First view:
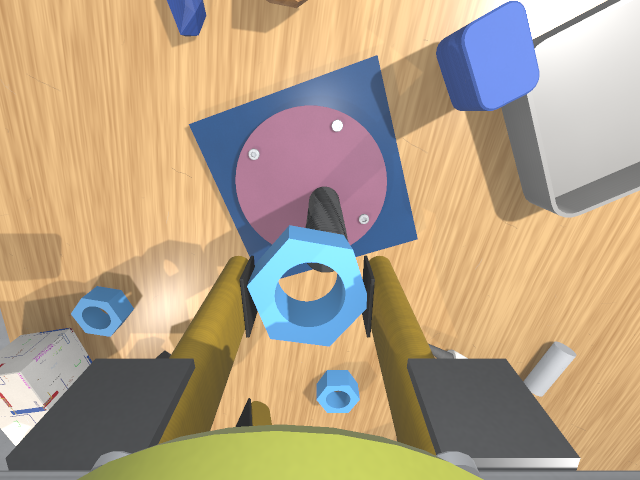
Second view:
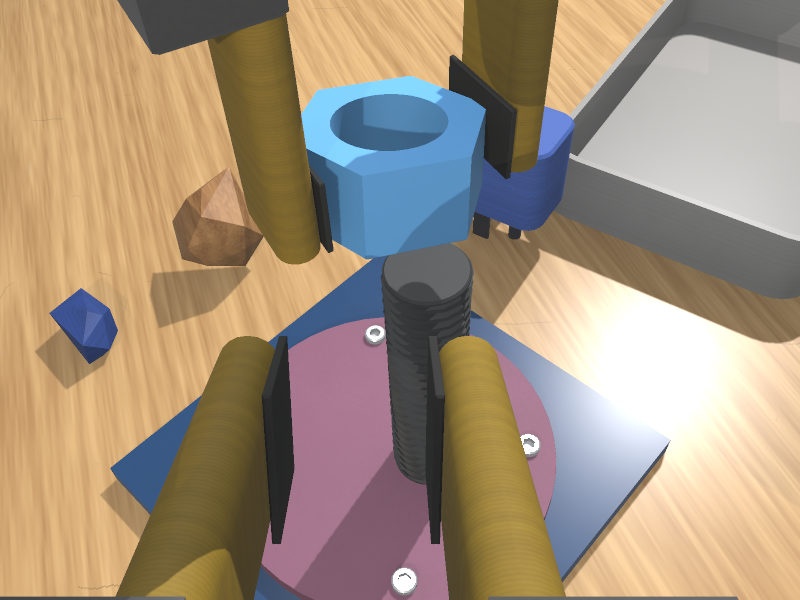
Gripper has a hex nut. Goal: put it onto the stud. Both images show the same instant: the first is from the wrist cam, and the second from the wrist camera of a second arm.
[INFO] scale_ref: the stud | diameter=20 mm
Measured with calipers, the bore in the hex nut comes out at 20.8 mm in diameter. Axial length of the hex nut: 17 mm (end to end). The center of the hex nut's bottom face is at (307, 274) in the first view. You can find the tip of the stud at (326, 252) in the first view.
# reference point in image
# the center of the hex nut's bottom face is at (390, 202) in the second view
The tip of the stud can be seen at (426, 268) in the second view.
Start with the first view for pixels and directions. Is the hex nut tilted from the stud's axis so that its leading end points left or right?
Left
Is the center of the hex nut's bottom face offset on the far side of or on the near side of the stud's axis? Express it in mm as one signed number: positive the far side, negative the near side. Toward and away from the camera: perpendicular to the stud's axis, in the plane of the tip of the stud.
-1.6
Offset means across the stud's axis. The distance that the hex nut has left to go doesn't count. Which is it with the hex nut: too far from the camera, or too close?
Too close to the camera, 1.6 mm.
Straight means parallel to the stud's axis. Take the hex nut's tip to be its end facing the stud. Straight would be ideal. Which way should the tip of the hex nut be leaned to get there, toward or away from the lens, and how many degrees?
Toward the lens, 7°
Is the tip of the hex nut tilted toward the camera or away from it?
away
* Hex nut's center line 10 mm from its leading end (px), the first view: (309, 285)
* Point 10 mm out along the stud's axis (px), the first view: (326, 263)
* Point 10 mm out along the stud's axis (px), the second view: (426, 235)
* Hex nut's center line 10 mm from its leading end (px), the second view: (389, 155)
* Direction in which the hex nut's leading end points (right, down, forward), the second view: [0.02, 0.76, 0.65]
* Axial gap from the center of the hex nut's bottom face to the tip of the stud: 20.9 mm
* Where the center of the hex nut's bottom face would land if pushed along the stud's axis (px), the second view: (394, 276)
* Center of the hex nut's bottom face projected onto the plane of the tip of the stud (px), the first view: (309, 249)
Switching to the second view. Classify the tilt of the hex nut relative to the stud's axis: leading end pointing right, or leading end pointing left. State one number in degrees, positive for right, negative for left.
-1
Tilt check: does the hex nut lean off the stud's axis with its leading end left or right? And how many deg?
1° left
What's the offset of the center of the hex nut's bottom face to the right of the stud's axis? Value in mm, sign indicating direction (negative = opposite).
-6.8
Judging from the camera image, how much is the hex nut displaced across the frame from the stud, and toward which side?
6.8 mm toward the left
